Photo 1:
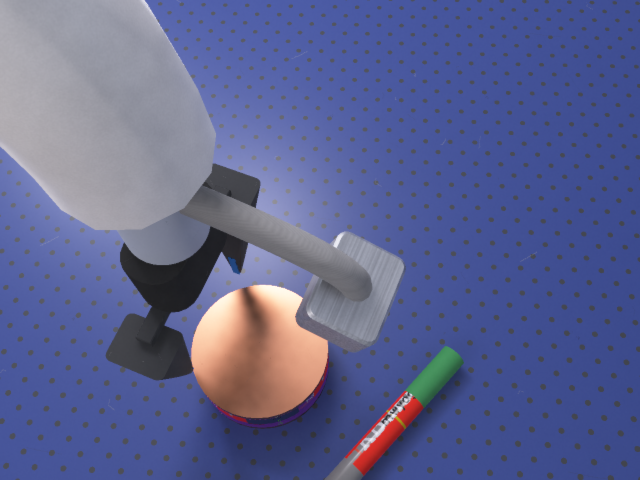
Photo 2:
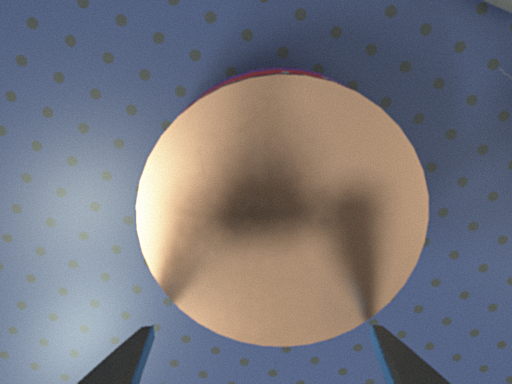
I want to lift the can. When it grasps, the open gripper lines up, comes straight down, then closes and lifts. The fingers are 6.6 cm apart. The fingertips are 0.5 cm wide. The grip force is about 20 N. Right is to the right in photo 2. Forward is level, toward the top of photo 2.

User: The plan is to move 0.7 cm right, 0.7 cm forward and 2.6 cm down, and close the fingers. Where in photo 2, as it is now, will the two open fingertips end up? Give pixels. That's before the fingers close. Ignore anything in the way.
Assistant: (188, 270) and (376, 269)

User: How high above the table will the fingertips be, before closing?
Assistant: 1.4 cm

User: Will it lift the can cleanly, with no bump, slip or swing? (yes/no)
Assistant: no
